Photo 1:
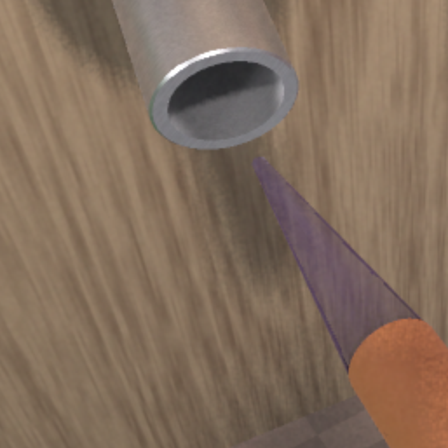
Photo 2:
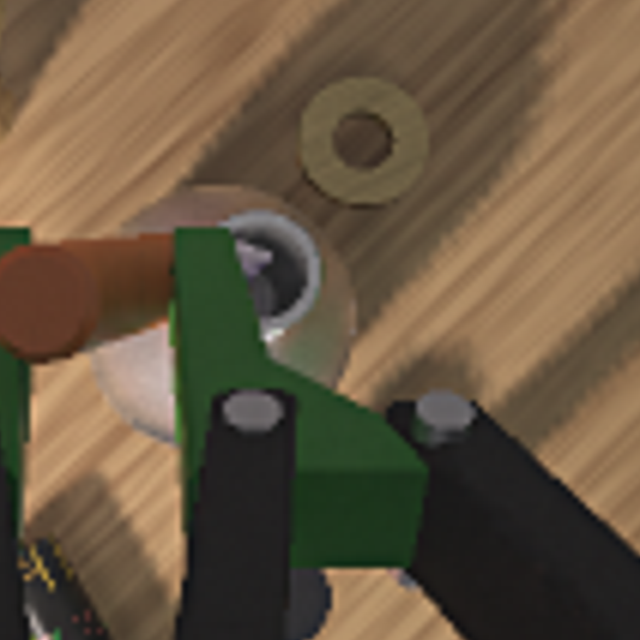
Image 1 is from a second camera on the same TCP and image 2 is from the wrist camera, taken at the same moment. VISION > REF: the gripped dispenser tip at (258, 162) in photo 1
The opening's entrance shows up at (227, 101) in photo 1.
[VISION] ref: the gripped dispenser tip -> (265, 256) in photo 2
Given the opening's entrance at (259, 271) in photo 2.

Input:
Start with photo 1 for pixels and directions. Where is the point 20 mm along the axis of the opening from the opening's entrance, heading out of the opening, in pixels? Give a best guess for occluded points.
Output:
(264, 197)
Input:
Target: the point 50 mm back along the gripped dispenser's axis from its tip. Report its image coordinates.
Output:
(399, 366)
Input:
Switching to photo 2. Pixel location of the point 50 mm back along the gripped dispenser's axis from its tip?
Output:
(198, 270)
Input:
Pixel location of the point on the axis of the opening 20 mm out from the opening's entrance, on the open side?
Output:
(274, 255)
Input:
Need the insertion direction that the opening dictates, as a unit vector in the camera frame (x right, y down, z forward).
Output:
[0.00, 0.10, 0.99]
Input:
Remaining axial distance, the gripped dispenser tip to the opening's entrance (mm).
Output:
13.5 mm
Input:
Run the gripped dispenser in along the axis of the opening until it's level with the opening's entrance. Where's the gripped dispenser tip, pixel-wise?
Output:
(256, 267)
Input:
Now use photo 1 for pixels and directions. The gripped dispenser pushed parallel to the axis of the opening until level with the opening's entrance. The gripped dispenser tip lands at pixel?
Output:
(234, 100)
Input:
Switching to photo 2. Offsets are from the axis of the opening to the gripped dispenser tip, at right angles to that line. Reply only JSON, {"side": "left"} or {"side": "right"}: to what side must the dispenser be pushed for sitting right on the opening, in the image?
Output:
{"side": "right"}
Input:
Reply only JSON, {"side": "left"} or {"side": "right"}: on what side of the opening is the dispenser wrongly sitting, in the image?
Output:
{"side": "left"}
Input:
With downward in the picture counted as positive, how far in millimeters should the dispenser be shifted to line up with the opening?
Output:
+0.7 mm
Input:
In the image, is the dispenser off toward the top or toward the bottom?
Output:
Top
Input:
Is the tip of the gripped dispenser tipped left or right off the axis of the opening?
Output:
right
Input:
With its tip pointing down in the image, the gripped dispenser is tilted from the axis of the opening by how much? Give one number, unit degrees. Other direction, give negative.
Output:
-10
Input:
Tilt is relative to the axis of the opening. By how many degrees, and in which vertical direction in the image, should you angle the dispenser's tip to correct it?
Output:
10° down
